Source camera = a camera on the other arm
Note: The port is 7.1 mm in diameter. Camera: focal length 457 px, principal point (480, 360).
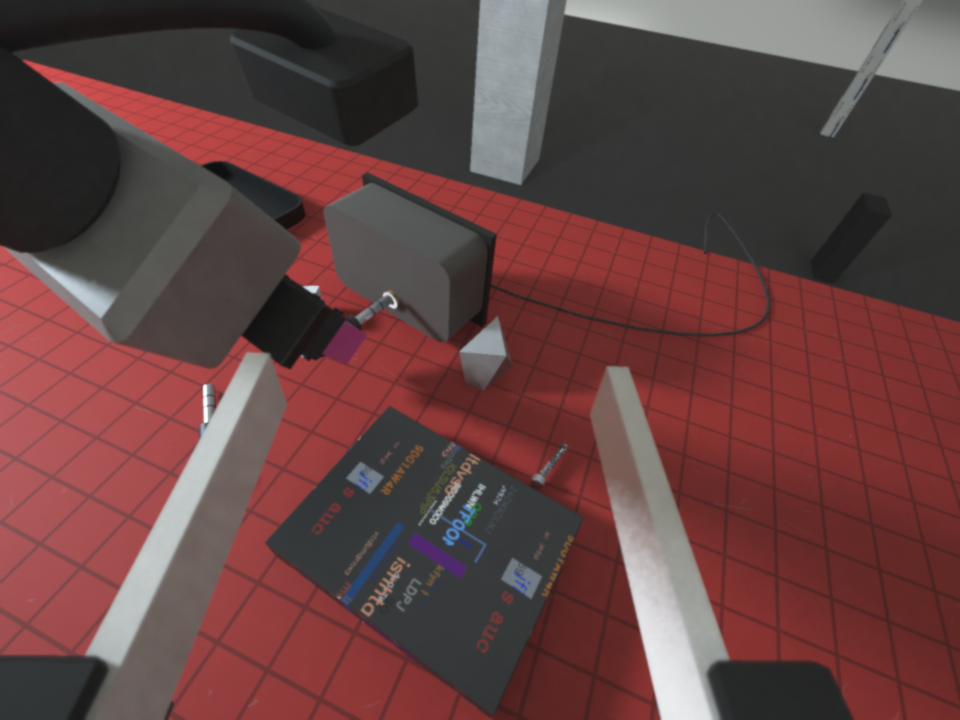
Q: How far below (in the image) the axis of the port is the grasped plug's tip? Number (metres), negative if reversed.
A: -0.0010

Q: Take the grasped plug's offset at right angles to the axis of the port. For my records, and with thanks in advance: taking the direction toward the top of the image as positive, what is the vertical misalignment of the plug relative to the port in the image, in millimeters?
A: +1.0 mm
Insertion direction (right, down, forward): [0.58, -0.59, 0.56]
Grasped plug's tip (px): (390, 298)
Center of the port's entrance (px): (390, 300)

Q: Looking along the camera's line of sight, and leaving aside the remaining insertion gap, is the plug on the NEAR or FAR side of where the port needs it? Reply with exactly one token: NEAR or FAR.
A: NEAR

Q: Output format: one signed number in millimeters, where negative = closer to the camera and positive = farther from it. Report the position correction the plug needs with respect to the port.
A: 6.2

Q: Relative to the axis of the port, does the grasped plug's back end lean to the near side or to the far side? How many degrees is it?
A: Far side, 1 degree
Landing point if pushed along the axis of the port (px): (393, 296)
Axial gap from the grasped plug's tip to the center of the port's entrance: 0.0026 m
